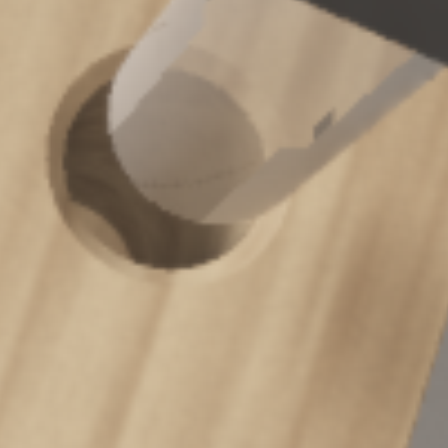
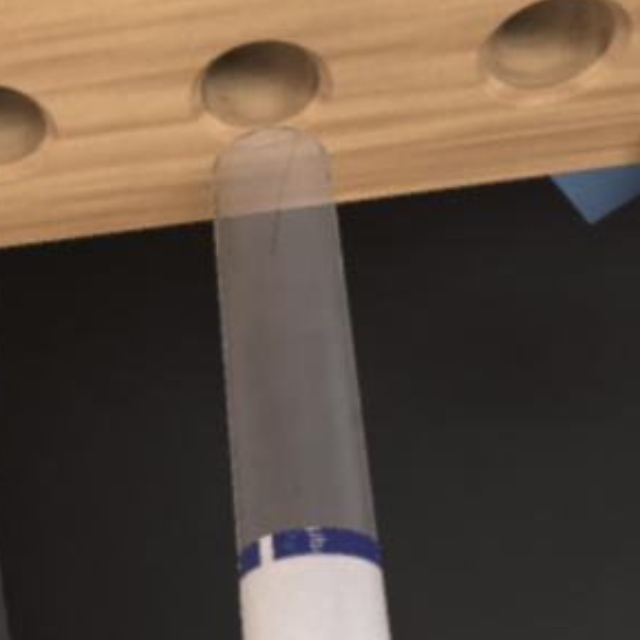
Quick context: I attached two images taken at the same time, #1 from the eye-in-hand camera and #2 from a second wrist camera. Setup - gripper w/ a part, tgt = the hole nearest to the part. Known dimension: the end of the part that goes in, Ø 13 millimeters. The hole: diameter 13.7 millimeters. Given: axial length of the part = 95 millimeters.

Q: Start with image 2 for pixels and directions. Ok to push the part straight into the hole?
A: Yes. It's lined up and straight, so slide it straight in.
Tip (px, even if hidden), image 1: (209, 125)
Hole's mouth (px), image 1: (171, 164)
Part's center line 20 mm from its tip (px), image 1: (292, 40)
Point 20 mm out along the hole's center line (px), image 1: (247, 89)
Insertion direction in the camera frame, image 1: [-0.37, 0.13, 0.92]
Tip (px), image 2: (269, 164)
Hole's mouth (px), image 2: (260, 95)
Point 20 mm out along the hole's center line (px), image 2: (274, 237)
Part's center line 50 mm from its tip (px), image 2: (310, 583)
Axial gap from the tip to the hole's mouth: 10 mm
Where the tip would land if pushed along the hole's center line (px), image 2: (262, 95)
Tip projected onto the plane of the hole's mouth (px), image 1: (172, 161)
